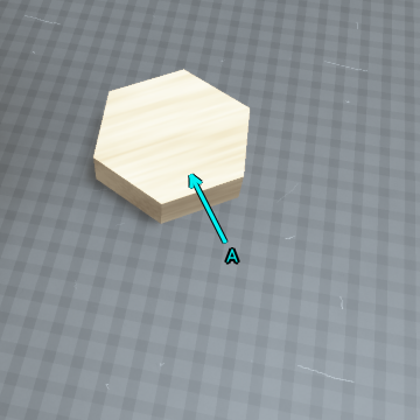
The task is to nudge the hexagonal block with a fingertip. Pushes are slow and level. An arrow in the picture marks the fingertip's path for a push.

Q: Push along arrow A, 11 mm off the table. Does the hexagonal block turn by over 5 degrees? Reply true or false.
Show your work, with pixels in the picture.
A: The push goes from [224, 241] to [191, 176].
In the picture, it goes mostly up.
The center of mass is at [172, 143].
The push's line passes through the center of mass.
Pushing up, through the center of mass, slides it with almost no turn.
Answer: false
